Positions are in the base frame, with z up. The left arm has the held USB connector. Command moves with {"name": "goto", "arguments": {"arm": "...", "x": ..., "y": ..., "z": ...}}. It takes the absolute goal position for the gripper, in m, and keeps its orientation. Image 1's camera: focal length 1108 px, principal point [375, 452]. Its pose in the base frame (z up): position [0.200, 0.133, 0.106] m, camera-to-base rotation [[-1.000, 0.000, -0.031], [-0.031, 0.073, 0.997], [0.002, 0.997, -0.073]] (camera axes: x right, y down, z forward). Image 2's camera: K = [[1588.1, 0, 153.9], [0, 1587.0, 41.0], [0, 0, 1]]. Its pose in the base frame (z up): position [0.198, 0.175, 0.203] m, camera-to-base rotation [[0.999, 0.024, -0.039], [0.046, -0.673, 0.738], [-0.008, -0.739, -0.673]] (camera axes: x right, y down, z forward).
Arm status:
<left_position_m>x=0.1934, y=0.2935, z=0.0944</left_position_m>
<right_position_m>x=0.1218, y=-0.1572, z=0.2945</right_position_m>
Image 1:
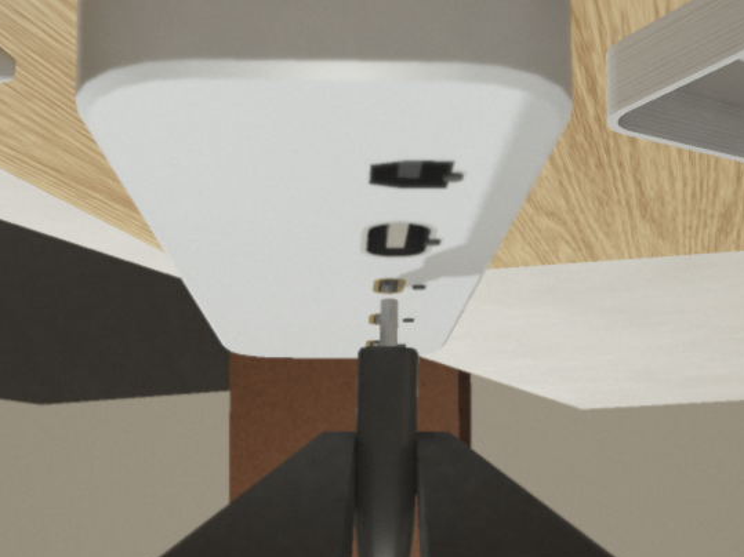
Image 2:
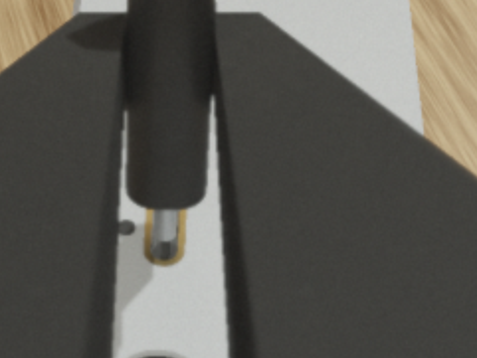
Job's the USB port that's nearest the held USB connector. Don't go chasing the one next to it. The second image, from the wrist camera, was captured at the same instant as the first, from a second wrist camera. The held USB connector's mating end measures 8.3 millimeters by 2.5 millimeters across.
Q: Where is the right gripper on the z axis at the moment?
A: 0.2945 m
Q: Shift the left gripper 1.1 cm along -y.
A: {"name": "goto", "arguments": {"arm": "left", "x": 0.1934, "y": 0.2825, "z": 0.0944}}
